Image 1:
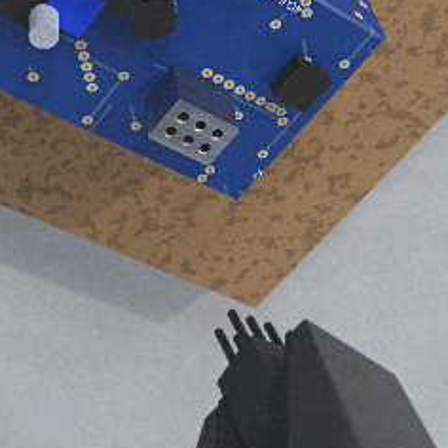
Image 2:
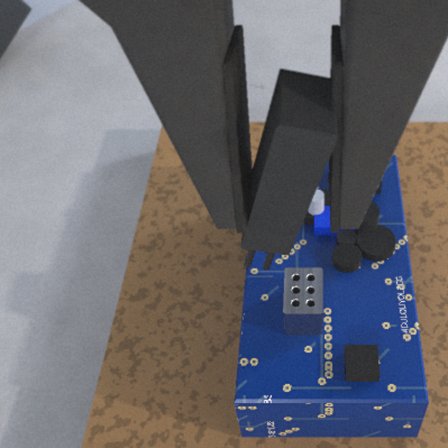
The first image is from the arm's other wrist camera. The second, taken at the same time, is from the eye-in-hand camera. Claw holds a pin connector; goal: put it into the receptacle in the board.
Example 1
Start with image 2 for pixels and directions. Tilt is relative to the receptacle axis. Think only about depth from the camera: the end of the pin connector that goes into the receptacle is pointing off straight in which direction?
Away from the camera
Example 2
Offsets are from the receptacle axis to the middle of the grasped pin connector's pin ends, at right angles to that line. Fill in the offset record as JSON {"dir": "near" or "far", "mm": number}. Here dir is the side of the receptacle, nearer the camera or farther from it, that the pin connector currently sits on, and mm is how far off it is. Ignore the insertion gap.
{"dir": "near", "mm": 7.3}
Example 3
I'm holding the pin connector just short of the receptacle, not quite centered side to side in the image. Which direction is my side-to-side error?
Leftward.
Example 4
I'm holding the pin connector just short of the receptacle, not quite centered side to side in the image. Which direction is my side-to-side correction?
Rightward.
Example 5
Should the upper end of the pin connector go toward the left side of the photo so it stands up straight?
Yes
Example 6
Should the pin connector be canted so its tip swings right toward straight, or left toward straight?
Right
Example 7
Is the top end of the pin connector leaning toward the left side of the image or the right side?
Right side
